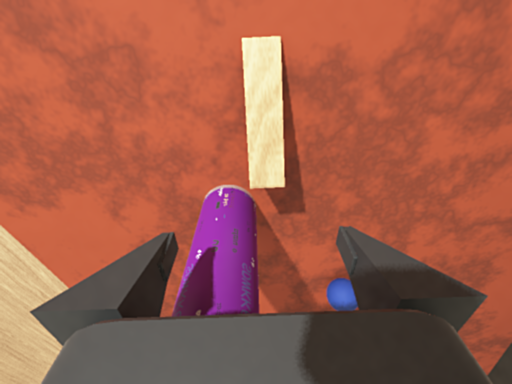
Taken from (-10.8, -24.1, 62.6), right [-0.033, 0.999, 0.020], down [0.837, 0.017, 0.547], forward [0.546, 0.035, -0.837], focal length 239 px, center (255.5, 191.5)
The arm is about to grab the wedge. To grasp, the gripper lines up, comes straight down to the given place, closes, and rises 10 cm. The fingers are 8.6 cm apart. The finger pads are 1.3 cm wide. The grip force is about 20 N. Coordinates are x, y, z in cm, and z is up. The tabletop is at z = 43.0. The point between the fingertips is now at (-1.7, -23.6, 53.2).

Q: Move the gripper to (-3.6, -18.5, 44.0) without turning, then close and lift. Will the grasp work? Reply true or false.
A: false

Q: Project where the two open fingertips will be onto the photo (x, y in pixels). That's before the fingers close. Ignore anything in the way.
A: (264, 144) and (368, 140)

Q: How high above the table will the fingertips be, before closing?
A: 1.0 cm

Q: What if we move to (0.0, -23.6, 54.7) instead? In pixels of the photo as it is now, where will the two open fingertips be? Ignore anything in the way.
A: (174, 285) and (338, 279)

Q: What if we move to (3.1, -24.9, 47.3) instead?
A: (187, 231) and (288, 228)

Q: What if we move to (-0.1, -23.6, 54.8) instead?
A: (173, 285) and (340, 279)

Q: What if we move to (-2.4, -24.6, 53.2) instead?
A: (154, 230) and (319, 224)
